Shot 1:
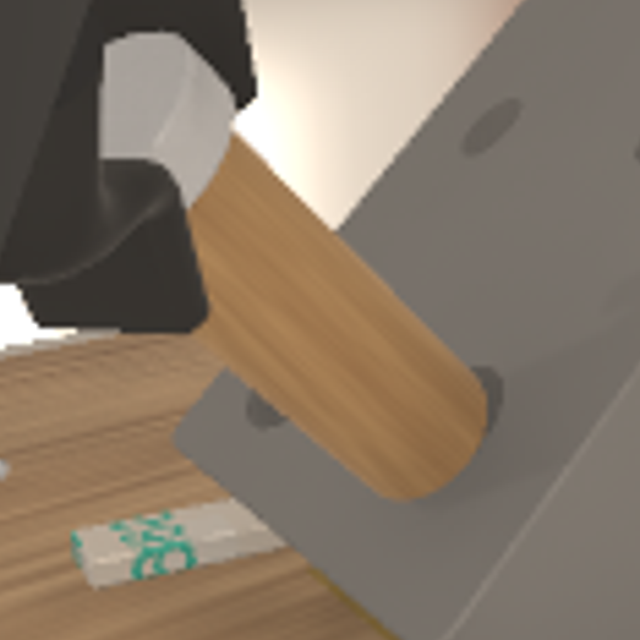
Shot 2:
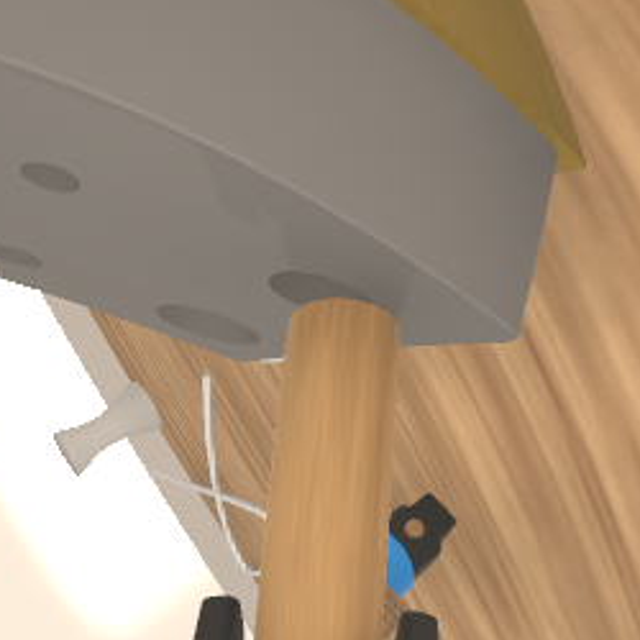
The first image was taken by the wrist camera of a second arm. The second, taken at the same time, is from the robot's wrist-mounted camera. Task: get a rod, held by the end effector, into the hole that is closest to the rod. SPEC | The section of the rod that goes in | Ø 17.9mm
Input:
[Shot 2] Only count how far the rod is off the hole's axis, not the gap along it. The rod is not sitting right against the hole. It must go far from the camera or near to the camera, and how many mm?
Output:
Far from the camera, by 2.9 mm.
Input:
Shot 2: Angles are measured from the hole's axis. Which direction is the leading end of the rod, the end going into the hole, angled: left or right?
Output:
left
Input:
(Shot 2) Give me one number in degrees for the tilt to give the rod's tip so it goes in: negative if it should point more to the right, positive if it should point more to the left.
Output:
-10°
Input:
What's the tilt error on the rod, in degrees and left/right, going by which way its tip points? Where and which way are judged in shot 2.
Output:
10° left
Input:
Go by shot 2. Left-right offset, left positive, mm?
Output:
-5.1 mm
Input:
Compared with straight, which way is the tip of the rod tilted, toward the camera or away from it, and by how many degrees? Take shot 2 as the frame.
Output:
Away from the camera, 15°
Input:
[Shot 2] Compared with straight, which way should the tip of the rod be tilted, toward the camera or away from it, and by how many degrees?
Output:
Toward the camera, 15°
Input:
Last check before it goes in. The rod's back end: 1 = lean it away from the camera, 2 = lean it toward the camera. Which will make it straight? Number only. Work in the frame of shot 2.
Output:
1
